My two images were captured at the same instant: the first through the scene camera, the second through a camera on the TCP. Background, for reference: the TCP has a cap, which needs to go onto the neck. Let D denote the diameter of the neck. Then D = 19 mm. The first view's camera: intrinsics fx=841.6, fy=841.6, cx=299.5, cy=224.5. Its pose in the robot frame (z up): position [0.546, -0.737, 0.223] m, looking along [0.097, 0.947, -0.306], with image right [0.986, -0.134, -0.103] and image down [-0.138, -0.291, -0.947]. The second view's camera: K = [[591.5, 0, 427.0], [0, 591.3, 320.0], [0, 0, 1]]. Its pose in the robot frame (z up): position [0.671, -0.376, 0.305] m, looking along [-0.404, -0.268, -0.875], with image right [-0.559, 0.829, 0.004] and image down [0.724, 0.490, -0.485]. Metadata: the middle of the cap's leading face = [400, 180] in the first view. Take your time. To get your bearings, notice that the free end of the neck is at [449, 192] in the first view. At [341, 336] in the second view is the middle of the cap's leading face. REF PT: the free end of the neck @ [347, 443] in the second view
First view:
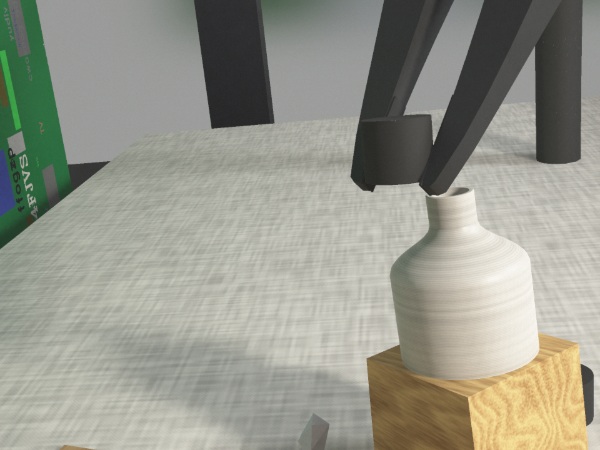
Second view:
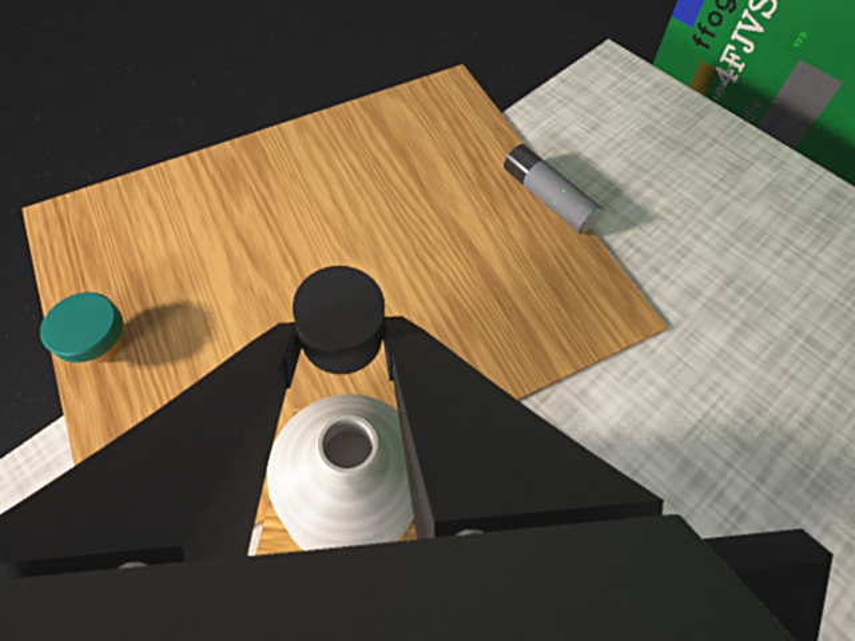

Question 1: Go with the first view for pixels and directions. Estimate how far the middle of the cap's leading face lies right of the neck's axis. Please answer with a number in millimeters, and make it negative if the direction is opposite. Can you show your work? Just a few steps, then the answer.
Leading end at [400, 180], neck at [449, 192]
Gap along the axis ≈ 12.2 mm
Pushed straight on, it lands at [404, 212]
Its miss has a component of 47.0 px left
Scale that way ≈ 2.65 px/mm
Offset = 47.0 / 2.65 = 17.7 mm
Answer: -17.7
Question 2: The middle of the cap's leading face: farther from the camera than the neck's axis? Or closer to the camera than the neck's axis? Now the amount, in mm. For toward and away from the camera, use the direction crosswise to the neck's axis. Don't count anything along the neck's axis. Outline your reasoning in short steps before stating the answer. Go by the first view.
The first view: leading end at [400, 180], neck at [449, 192]
The second view: leading end at [341, 336], neck at [347, 443]
Let g be the gap along the axis, d the offset away from the first view's camera, and s the offset to the right in the first view
s ≈ -17.7 mm
In the first view it looks 6.7 mm out along the axis: 0.98 g + 0.21 d + 0.01 s = 6.7
In the second view it looks 32.9 mm out along the axis: 0.28 g - 0.77 d - 0.57 s = 32.9
Solving: g = 12.4 mm, d = -25.1 mm
Answer: closer, 25.1 mm
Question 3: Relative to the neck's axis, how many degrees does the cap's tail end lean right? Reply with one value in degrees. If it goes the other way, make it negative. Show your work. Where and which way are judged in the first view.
Leading end at [400, 180]
20 mm back along its center line: [396, 125]
If it were straight, that would be at [392, 126]
The difference has a component of 3.5 px right
At about 2.79 px/mm, that's 3.5 / 2.79 = 1.3 mm
Its tail end leans asin(1.3 / 20) = 4° that way, so its leading end points left
Answer: 4
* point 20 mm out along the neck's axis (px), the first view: [443, 142]
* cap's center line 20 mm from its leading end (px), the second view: [339, 309]
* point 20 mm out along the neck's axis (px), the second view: [347, 422]
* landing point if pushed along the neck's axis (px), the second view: [342, 352]
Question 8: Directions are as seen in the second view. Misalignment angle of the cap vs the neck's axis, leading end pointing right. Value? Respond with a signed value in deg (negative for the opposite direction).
1
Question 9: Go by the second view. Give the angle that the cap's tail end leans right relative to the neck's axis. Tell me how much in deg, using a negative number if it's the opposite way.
-1
